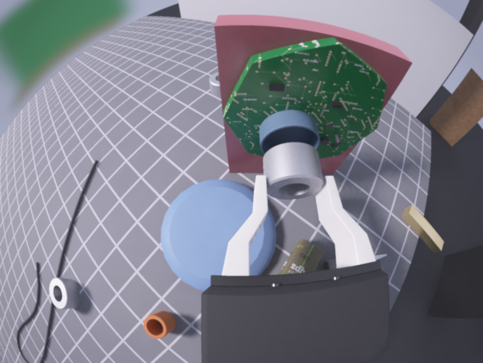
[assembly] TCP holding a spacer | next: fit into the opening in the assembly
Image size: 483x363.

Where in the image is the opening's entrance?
(290, 145)
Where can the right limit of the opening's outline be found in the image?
(318, 141)
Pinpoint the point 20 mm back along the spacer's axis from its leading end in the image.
(293, 185)
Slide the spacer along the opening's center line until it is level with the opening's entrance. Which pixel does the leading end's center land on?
(289, 149)
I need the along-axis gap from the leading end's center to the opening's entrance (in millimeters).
8 mm
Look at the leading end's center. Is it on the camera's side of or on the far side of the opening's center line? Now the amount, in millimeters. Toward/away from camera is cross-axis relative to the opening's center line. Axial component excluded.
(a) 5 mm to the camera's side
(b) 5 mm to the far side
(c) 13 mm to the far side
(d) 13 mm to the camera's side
b
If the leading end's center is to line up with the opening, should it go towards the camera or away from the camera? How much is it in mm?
towards, 5 mm
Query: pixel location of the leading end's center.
(290, 158)
